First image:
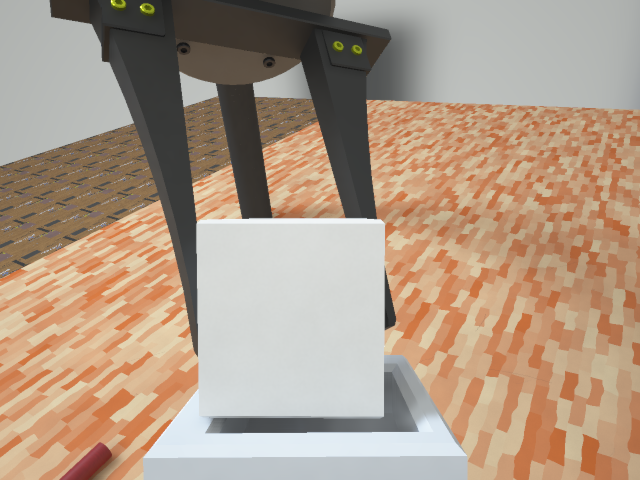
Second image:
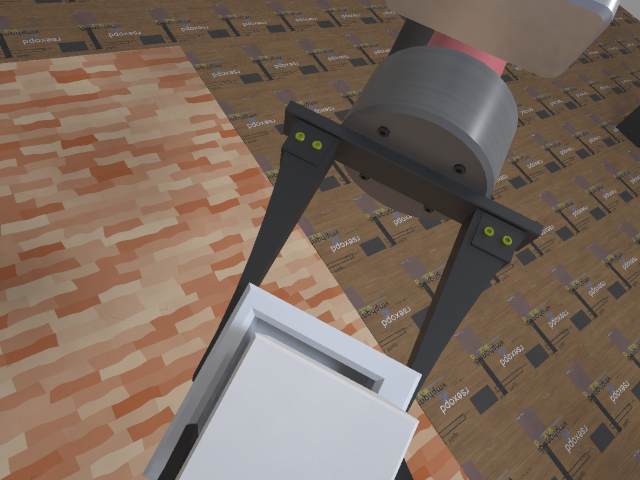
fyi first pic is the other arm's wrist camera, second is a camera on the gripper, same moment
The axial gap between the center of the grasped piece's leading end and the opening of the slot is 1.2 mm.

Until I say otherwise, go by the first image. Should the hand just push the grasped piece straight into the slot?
No. Move the grasped piece 6.1 mm to the right and 1.9 mm nearer to the camera. Then guide it straight in.
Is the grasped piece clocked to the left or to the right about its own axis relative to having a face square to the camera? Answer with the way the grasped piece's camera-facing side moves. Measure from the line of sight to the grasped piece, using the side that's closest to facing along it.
left
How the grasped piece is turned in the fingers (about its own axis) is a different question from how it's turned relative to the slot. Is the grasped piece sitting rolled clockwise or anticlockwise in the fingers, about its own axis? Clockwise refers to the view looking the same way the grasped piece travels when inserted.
clockwise
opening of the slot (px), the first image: (319, 391)
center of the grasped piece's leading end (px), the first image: (296, 385)
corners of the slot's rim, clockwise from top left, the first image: (250, 366), (391, 365), (421, 427), (216, 429)
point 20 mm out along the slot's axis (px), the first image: (318, 315)
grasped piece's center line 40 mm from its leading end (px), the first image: (296, 234)
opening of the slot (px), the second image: (281, 413)
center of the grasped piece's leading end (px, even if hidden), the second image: (296, 428)
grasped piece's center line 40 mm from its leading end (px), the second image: (292, 461)
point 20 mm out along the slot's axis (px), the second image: (277, 426)
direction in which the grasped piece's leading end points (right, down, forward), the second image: [-0.02, 0.23, 0.97]
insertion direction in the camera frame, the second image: [-0.02, 0.20, 0.98]
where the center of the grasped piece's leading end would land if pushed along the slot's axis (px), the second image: (296, 427)
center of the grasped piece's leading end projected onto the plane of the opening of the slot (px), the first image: (296, 389)
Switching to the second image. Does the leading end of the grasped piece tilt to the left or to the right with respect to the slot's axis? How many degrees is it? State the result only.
0°
